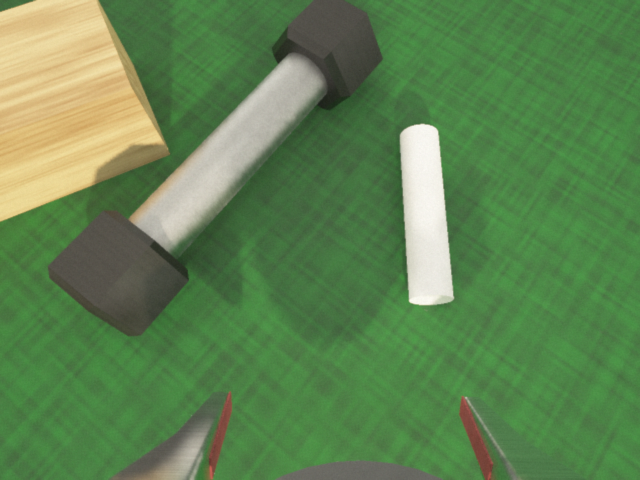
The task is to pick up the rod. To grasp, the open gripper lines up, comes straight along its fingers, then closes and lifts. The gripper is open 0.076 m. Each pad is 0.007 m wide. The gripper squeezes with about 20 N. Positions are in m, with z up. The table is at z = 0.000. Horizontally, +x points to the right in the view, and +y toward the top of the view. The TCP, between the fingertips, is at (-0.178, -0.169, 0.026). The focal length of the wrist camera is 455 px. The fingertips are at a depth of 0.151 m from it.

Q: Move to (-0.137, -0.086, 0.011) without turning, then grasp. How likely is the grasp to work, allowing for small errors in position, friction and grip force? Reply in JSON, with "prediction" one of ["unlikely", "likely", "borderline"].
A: {"prediction": "likely"}
